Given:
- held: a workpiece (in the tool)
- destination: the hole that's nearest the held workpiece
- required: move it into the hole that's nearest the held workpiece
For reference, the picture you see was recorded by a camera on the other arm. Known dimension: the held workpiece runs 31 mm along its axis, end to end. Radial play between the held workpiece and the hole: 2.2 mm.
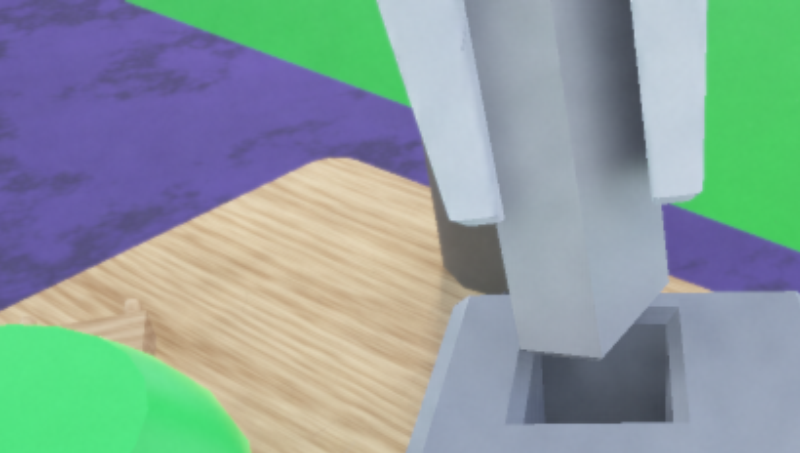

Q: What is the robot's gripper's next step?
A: Tilt the workpiece's rear end 5.9° to the right, pivoting on its leading end. Turn it 23.9° anticlockwise, as seen from its rear end. Move the workpiece 5 mm toward the viewer. Then slide it straight in.
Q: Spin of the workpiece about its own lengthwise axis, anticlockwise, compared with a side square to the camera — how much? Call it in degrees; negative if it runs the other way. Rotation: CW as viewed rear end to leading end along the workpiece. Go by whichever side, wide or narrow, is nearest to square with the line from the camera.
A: -28.8
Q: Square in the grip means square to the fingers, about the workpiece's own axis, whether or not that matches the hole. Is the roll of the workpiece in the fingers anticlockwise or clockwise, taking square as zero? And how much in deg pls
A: clockwise, 23.9°
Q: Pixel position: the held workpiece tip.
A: (598, 322)
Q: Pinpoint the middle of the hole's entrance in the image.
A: (600, 359)
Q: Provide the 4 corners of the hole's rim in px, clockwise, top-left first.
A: (538, 313), (666, 312), (674, 414), (521, 416)
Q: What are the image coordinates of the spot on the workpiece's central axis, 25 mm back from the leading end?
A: (558, 41)
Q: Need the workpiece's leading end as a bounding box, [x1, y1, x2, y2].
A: [534, 288, 658, 361]
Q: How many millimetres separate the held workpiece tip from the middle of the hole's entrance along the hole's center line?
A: 1 mm
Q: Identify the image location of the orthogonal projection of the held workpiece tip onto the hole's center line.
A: (599, 346)
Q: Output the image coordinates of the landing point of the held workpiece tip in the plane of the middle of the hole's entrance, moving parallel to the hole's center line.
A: (599, 335)
